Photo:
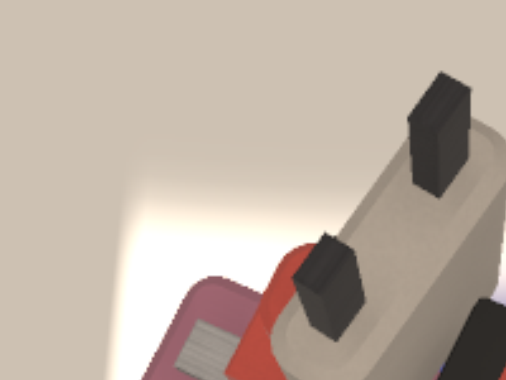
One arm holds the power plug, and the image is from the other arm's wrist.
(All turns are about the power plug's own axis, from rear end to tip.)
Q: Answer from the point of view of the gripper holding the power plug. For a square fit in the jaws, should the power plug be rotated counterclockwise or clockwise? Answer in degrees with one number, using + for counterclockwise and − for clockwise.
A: -9
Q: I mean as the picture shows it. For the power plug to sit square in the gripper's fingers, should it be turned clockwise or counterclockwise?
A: Counterclockwise
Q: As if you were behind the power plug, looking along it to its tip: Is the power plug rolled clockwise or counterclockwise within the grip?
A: Counterclockwise
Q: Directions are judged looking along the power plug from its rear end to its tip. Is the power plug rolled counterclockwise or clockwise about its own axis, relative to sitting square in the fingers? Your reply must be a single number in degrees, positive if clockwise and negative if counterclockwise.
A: -9
